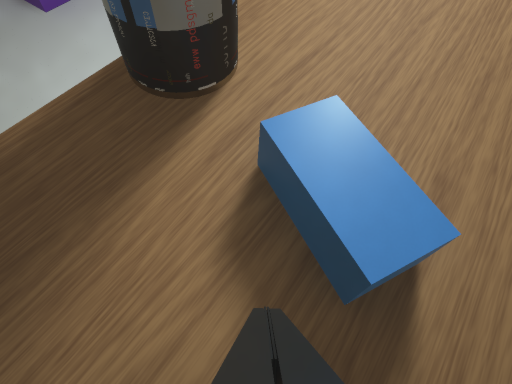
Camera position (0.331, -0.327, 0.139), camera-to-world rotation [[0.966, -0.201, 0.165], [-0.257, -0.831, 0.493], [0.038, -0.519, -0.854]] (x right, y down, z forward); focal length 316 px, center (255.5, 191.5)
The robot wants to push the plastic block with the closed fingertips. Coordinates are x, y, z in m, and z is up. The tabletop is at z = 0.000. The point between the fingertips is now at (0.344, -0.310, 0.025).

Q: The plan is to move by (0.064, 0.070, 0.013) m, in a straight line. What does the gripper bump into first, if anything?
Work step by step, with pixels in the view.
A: Path of the gripper's tip: (266, 317) to (361, 113)
Height above the table: 0.025 m to 0.038 m
After 0.040 m, a finger hits the plastic block at (321, 210).
Answer: The plastic block

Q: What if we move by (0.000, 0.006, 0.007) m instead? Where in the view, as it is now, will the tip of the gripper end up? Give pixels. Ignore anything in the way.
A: (262, 295)

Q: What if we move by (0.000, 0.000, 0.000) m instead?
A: (266, 317)

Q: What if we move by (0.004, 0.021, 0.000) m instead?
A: (261, 257)

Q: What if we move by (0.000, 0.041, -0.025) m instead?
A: (238, 237)
